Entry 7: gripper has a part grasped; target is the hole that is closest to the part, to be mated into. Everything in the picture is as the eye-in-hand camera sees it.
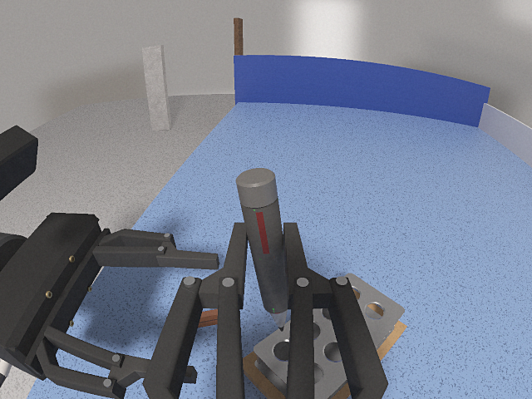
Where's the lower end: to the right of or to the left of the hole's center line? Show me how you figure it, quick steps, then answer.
Lower end at [281, 330], hole at [284, 350]
Gap along the axis ≈ 30.1 mm
Pushed straight in, it lands at [280, 349]
Its miss has a component of 4.8 px left
Scale that way ≈ 1.29 px/mm
Offset = 4.8 / 1.29 = 3.7 mm
=> Left
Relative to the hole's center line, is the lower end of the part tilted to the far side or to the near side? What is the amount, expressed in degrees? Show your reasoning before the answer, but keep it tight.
Lower end at [281, 330]
50 mm back along its center line: [273, 284]
If it were straight, that would be at [285, 285]
The difference has a component of 1.2 px to the far side
At about 1.36 px/mm, that's 1.2 / 1.36 = 0.9 mm
Its top leans asin(0.9 / 50) = 1° that way, so its lower end points to the near side
=> Near side, 1°
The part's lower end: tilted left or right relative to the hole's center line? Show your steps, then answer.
Lower end at [281, 330]
50 mm back along its center line: [273, 284]
If it were straight, that would be at [285, 285]
The difference has a component of 12.1 px left
At about 1.78 px/mm, that's 12.1 / 1.78 = 6.8 mm
Its top leans asin(6.8 / 50) = 8° that way, so its lower end points right
=> Right
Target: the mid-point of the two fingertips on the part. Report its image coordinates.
[265, 230]
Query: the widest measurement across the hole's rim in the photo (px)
23 px
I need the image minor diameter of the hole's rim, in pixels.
19 px
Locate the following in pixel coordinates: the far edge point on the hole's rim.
[285, 340]
